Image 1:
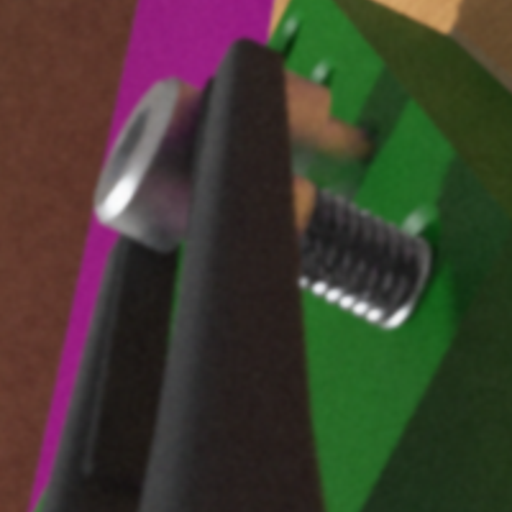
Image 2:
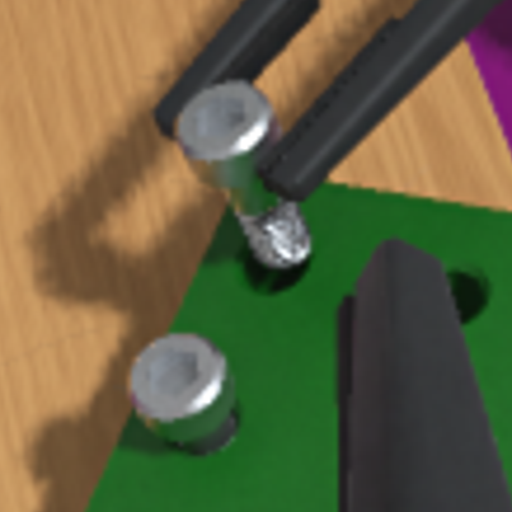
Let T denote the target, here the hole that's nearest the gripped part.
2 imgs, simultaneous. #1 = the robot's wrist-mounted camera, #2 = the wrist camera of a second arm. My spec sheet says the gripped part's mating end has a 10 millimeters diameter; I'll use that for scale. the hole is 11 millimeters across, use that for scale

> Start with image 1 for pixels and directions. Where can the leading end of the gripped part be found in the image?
(406, 285)
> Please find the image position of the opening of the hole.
(407, 264)
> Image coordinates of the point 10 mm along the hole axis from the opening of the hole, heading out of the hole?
(323, 228)
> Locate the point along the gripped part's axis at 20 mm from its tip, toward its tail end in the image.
(237, 199)
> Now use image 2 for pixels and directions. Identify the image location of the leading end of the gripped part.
(284, 244)
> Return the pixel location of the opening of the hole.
(272, 261)
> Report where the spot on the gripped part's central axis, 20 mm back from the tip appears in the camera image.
(246, 168)
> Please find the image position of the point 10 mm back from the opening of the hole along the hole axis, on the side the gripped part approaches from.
(256, 226)
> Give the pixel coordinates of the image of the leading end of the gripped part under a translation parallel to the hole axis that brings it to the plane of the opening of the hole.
(285, 246)
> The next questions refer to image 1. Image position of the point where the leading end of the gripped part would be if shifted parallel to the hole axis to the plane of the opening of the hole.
(410, 286)
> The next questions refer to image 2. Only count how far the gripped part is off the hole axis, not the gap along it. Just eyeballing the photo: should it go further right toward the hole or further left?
It should go further left.
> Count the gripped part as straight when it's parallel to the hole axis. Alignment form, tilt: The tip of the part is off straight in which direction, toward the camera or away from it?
The tip is off straight by 3° toward the camera.
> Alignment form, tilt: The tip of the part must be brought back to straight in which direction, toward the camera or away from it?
The tip must be brought back 3° away from the camera.
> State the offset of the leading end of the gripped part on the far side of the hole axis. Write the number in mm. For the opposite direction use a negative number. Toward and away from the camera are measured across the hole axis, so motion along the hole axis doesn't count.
1.9
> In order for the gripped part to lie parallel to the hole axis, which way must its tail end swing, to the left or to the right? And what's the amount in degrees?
right, 3°
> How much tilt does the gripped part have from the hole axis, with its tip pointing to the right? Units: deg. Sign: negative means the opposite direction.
3
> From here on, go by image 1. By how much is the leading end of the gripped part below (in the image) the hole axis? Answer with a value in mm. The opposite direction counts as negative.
2.0
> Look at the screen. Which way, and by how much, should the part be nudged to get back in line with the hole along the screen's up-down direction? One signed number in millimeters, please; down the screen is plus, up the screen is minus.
-2.0 mm
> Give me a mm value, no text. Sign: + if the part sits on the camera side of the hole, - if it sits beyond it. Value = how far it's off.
3.0
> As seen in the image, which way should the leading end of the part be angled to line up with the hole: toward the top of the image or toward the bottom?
top
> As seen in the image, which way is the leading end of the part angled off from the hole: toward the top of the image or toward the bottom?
bottom
